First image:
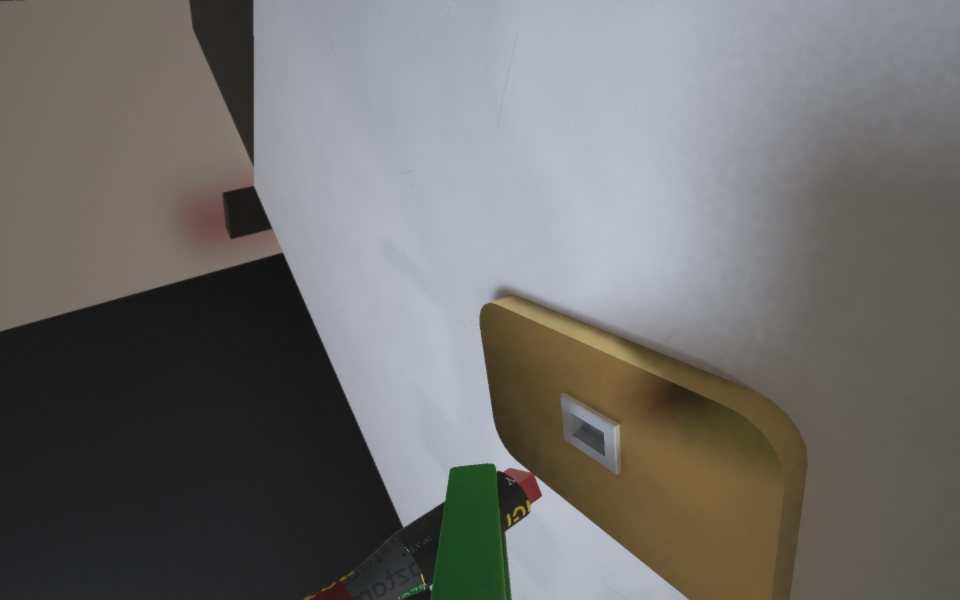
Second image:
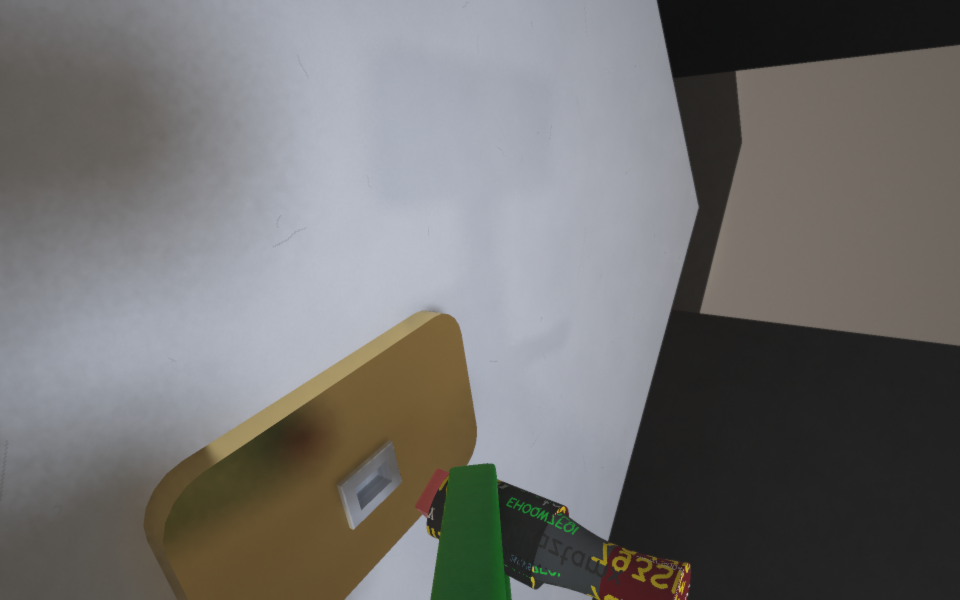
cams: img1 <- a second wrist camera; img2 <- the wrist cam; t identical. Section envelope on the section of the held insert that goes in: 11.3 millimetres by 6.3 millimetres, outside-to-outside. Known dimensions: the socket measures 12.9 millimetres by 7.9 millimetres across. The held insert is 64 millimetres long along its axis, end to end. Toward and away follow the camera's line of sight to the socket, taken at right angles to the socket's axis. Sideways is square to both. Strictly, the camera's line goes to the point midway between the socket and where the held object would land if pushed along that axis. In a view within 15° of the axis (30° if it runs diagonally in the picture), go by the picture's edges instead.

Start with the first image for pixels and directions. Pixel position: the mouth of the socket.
(586, 433)
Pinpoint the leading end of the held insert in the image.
(526, 480)
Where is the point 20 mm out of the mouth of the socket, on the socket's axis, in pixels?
(531, 468)
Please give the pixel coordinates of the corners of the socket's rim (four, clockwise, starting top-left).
(569, 412), (603, 432), (605, 456), (571, 434)
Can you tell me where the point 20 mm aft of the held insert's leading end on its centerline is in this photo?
(464, 523)
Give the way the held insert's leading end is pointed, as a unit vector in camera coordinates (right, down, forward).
[0.80, -0.34, 0.50]
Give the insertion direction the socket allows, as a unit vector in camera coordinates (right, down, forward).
[0.82, -0.32, 0.48]
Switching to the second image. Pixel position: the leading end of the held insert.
(430, 492)
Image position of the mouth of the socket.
(374, 484)
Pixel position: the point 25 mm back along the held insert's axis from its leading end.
(509, 527)
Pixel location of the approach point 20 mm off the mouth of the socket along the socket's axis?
(427, 508)
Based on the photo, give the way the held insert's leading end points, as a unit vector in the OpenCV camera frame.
[-0.80, -0.12, 0.59]
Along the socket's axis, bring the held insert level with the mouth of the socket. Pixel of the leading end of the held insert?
(374, 468)
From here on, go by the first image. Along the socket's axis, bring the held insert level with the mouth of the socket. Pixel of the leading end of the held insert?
(583, 444)
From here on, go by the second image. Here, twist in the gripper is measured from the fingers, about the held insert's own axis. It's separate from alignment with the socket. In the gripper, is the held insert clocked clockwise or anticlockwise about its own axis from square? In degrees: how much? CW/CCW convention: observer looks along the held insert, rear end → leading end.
Anticlockwise, 24 deg
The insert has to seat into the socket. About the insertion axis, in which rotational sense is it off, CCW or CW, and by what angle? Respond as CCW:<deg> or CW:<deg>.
CCW:24
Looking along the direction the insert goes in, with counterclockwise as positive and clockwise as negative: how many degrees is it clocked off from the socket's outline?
24°
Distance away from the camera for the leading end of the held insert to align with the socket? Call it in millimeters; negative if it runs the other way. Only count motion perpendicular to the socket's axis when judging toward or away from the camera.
3
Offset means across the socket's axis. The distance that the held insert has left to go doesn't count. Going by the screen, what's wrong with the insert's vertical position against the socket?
It's high
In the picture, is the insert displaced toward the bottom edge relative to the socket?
No
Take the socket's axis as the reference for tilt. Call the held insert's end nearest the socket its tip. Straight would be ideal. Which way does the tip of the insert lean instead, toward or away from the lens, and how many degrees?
Away from the lens, 2°
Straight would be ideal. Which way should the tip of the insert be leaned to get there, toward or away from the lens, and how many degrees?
Toward the lens, 2°
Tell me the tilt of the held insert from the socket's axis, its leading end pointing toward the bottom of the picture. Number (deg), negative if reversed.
-1
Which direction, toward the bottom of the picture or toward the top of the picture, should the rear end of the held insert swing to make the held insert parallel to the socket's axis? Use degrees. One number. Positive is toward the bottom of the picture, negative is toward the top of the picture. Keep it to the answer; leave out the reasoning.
-1
